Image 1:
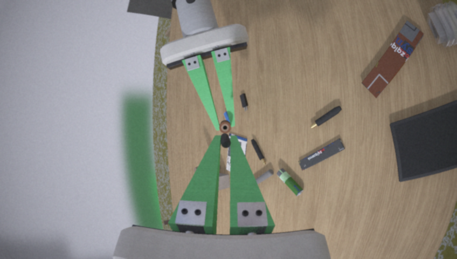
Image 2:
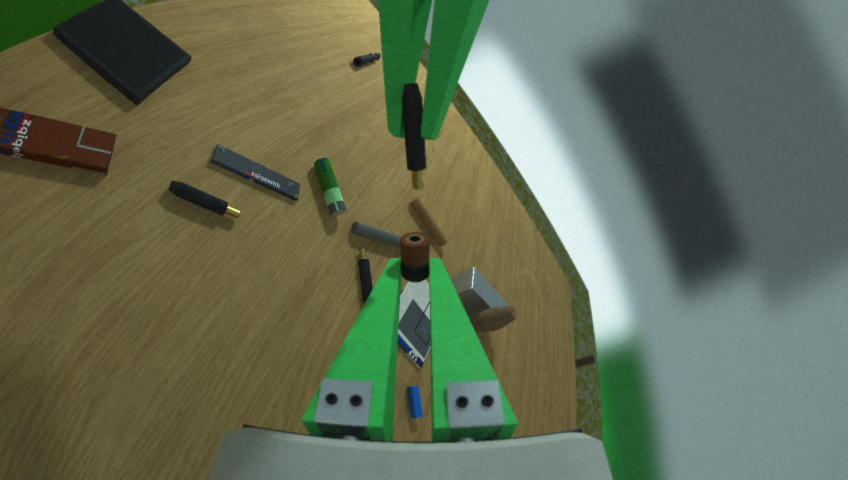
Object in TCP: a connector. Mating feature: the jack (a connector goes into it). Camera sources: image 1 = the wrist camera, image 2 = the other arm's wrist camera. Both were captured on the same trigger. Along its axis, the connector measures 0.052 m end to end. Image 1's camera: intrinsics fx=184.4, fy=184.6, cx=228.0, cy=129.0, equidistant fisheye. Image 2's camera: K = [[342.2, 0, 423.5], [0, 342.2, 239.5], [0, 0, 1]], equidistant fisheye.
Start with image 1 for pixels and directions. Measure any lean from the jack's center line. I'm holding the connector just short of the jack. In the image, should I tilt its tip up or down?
Up
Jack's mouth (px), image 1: (225, 127)
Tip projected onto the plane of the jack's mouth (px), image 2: (418, 233)
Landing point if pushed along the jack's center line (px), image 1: (224, 132)
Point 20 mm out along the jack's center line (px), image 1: (224, 130)
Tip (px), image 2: (418, 188)
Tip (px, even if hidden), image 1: (224, 135)
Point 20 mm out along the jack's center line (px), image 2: (414, 203)
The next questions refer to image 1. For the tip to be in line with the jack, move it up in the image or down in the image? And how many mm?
6 mm up
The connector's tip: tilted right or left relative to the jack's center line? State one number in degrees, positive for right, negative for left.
-3
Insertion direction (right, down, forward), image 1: [0.00, -0.16, 0.99]
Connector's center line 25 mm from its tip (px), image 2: (414, 140)
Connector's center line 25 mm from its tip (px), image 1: (225, 139)
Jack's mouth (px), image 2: (414, 238)
